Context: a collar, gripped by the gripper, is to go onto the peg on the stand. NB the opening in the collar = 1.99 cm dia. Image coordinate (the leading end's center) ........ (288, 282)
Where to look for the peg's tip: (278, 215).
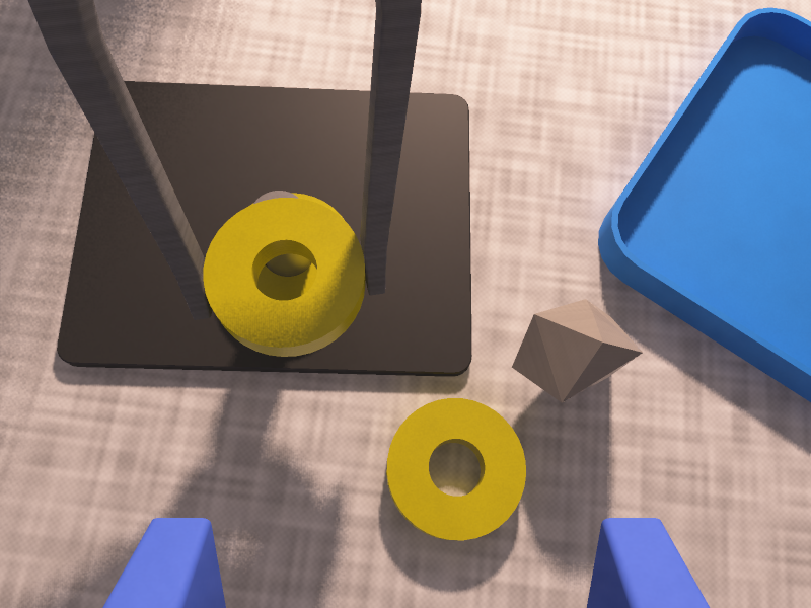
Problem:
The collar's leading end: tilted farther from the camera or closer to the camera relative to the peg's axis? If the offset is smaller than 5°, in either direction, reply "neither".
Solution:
neither

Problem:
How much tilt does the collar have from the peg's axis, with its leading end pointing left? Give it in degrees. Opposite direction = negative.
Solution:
0

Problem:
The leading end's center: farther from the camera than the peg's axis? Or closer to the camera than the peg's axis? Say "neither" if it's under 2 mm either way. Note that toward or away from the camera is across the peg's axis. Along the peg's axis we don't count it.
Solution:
Closer

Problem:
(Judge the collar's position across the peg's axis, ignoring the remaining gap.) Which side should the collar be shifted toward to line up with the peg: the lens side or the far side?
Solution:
the far side

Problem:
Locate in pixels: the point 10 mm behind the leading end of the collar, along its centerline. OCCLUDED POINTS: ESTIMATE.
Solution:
(285, 271)

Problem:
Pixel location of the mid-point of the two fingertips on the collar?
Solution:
(290, 296)

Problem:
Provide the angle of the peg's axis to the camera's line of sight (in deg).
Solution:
27°

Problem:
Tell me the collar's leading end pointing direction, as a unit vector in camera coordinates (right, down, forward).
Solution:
[-0.04, 0.31, 0.95]

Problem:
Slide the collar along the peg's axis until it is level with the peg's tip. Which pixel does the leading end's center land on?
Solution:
(289, 284)
